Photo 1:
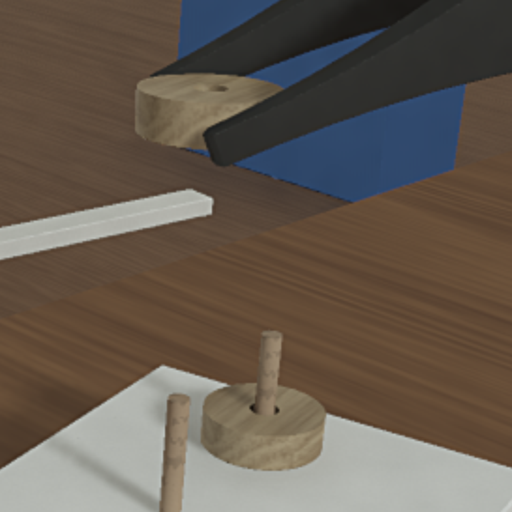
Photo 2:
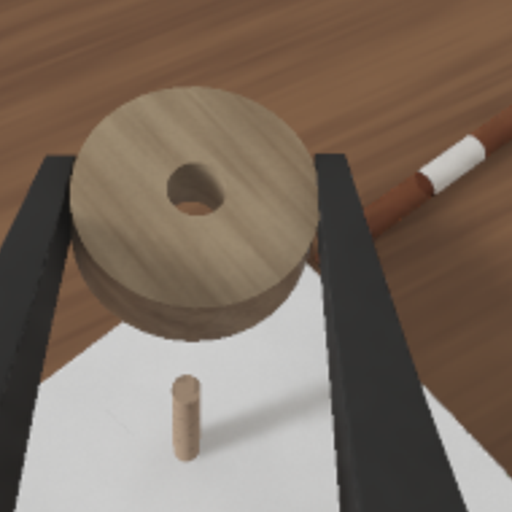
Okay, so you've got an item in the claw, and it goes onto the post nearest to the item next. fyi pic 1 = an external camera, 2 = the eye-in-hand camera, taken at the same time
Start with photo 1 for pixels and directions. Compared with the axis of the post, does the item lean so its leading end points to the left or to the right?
Right
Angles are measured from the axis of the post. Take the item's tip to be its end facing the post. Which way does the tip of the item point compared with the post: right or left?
Right
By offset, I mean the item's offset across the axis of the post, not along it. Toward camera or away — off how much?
1.8 mm away from the camera.
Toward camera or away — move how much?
1.8 mm toward the camera.
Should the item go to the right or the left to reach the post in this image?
The left
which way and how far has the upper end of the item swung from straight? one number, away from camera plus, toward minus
+3.3°
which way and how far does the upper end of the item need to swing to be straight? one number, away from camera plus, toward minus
-3.3°
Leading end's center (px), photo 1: (208, 133)
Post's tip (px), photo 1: (179, 398)
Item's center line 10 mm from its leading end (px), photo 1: (210, 94)
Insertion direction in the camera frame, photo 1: [-0.06, 0.91, 0.42]
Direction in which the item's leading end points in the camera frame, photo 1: [-0.03, 0.93, 0.37]
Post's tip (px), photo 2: (186, 389)
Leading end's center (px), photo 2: (191, 227)
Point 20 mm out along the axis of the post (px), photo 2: (186, 349)
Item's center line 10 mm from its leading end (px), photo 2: (196, 193)
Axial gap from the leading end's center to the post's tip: 73.2 mm
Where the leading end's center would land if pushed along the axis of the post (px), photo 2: (190, 402)
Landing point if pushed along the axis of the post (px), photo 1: (187, 395)
